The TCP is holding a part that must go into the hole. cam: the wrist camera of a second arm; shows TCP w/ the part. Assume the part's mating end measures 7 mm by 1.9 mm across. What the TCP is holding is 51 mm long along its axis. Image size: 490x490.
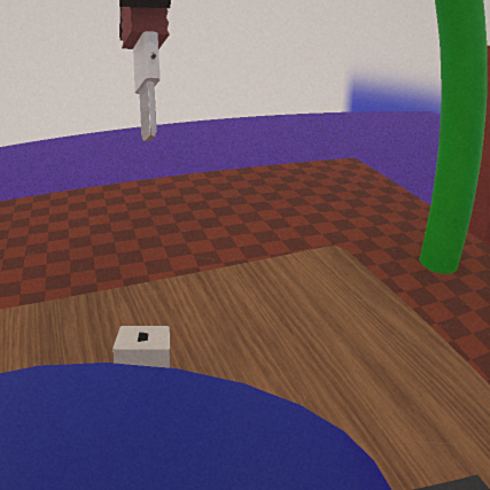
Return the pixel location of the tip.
(149, 138)
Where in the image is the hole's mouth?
(143, 336)
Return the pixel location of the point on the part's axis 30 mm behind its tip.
(143, 20)
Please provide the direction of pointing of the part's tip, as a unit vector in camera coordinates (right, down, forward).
[0.06, 1.00, 0.01]
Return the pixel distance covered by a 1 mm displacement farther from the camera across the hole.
1.3
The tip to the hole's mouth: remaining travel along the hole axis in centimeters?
4.60 cm
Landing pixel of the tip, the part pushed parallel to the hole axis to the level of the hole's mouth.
(150, 340)
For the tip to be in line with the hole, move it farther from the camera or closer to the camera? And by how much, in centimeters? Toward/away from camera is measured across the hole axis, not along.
Farther, 0.24 cm
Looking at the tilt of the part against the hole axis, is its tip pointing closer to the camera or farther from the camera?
Closer
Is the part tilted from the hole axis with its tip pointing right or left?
Right
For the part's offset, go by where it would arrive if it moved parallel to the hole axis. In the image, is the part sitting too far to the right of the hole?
Yes
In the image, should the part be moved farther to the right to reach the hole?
No
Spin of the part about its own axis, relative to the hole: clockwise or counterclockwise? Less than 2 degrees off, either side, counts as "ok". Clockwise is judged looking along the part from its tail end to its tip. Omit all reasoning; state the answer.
Counterclockwise
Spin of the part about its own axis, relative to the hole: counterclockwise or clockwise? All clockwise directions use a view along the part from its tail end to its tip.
Counterclockwise
